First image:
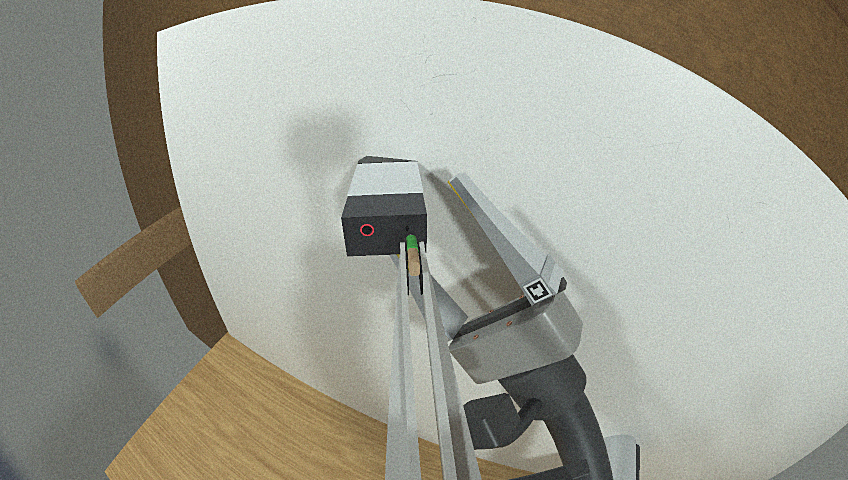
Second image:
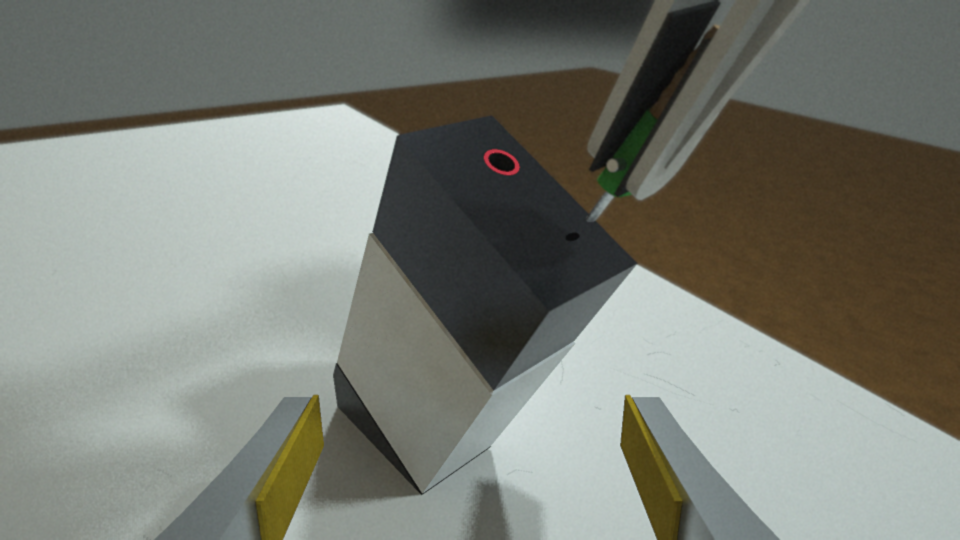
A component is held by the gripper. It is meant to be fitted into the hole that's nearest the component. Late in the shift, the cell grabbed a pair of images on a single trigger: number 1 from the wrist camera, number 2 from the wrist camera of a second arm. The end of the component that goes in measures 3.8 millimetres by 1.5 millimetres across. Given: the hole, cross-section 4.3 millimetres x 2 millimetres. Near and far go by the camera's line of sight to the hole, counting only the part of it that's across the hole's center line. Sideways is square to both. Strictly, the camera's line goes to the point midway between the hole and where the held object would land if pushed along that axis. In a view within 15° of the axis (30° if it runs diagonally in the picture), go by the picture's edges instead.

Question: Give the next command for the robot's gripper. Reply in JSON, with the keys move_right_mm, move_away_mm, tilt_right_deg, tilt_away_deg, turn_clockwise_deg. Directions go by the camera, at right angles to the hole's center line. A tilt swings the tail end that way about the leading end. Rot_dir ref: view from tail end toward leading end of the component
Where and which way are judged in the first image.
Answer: {"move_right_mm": -1.6, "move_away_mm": -1.3, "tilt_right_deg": -1, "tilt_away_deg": 9, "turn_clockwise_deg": 0}
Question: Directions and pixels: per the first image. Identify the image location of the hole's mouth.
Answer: (407, 228)
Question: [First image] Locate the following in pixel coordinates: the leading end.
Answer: (410, 236)
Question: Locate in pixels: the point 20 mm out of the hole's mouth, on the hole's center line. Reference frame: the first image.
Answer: (408, 246)
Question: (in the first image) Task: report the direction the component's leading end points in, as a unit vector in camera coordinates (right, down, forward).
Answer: [-0.09, -0.40, 0.91]
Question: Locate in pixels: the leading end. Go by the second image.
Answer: (590, 219)
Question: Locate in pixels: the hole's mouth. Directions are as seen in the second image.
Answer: (572, 236)
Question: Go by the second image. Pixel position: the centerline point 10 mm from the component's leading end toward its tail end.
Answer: (619, 181)
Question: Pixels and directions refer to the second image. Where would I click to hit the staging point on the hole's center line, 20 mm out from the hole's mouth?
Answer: (618, 165)
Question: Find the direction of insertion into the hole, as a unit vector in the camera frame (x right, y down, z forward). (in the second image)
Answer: [-0.31, 0.62, 0.72]
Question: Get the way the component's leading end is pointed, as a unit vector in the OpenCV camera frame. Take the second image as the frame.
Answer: [-0.42, 0.66, 0.62]
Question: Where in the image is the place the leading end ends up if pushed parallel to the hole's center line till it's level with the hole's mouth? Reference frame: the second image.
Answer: (574, 244)
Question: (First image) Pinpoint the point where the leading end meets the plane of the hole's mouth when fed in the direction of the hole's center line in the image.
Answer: (410, 230)
